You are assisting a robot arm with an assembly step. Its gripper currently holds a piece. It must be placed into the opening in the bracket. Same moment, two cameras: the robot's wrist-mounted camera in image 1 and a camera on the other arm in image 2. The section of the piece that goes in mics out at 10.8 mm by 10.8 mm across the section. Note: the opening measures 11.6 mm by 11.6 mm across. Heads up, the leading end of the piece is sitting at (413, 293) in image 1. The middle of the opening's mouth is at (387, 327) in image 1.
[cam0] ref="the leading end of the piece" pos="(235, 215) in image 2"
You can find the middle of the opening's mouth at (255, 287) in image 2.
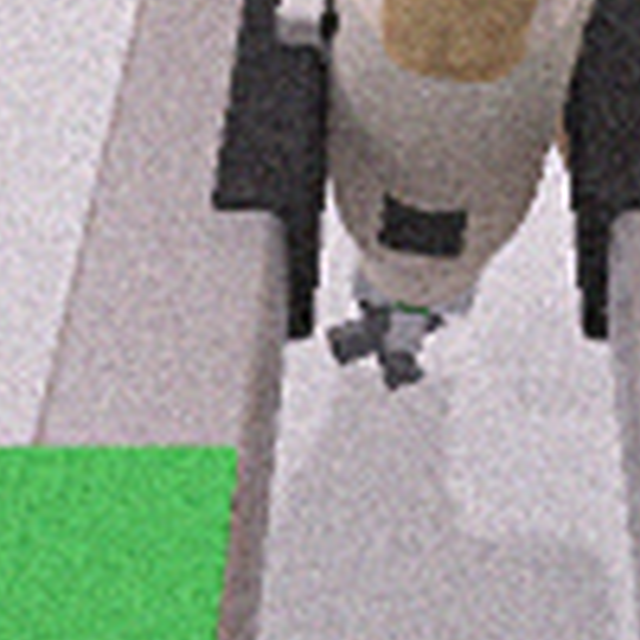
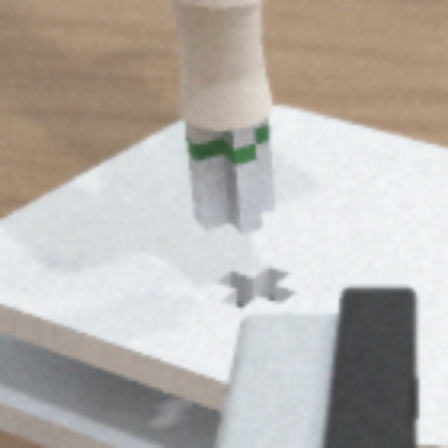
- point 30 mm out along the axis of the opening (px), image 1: (379, 224)
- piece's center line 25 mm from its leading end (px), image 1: (428, 192)
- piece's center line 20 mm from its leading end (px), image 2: (224, 86)
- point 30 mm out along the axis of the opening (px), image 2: (248, 92)
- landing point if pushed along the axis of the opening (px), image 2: (238, 291)
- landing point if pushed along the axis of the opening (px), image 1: (414, 330)
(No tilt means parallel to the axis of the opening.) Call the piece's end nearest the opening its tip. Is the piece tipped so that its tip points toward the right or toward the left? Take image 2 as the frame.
Its tip points toward the right.
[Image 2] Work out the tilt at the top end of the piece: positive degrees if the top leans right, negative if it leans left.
-2°
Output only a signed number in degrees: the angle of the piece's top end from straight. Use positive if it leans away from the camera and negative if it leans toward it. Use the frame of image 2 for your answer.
-3
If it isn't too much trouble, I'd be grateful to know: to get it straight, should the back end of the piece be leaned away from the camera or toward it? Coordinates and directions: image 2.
Away
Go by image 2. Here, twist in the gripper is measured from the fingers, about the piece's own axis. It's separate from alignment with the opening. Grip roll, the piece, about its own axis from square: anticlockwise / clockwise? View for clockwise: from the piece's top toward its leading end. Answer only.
clockwise
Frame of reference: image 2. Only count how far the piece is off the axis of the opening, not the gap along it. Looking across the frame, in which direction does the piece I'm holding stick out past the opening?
To the left.
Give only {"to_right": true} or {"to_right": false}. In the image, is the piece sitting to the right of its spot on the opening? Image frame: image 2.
{"to_right": false}
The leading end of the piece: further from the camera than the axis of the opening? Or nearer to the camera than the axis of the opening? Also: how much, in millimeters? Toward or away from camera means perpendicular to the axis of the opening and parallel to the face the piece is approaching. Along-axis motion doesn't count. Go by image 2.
1.1 mm nearer
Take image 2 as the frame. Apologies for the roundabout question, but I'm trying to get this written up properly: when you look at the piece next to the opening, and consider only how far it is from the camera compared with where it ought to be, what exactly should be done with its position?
Move it farther from the camera
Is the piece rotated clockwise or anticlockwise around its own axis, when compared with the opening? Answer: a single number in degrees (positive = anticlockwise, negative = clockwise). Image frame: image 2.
-29
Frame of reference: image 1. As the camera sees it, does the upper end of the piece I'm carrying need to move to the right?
No
